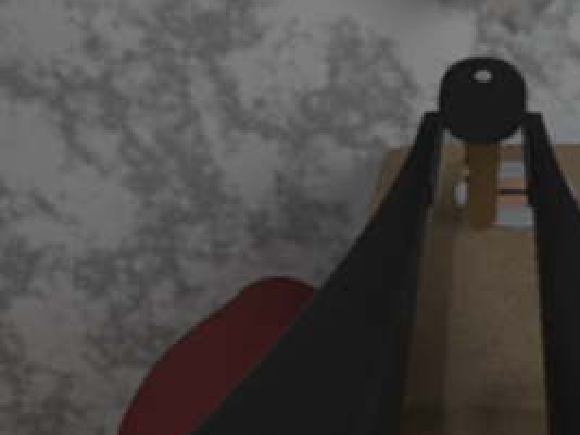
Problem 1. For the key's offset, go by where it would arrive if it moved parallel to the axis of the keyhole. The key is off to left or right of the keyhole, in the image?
Left
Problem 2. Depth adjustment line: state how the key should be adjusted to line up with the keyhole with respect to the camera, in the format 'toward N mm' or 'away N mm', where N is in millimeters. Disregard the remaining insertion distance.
away 16 mm
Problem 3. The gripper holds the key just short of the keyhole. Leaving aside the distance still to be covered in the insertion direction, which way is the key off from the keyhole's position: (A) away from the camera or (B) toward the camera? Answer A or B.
B
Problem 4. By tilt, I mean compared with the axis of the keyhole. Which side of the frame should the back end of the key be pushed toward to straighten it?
Left
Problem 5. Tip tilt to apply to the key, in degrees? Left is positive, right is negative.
-1.8°
